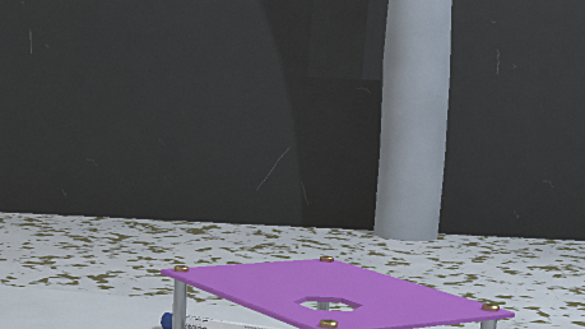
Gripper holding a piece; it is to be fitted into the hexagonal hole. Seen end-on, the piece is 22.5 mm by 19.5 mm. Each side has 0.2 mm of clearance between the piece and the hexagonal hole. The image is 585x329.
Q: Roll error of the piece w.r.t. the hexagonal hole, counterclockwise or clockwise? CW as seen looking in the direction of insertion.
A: Clockwise
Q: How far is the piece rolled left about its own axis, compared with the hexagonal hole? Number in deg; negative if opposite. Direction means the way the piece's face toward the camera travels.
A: 10
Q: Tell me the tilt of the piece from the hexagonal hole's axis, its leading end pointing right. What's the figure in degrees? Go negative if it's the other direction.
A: 0
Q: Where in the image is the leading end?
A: (344, 78)
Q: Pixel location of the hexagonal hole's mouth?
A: (328, 303)
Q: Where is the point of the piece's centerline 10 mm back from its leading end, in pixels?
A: (347, 44)
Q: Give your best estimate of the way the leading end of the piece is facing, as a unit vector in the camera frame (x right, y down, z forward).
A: [-0.04, 0.97, 0.26]
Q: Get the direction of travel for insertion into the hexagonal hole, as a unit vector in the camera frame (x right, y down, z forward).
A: [-0.04, 0.97, 0.26]
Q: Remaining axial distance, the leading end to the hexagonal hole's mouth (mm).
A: 71.4 mm
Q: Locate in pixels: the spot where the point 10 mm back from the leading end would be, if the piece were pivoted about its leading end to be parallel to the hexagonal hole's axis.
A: (347, 44)
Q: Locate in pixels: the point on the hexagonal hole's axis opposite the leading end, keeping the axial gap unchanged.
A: (346, 78)
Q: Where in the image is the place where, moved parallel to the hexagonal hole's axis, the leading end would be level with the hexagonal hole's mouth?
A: (325, 303)
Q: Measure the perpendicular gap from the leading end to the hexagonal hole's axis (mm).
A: 1.1
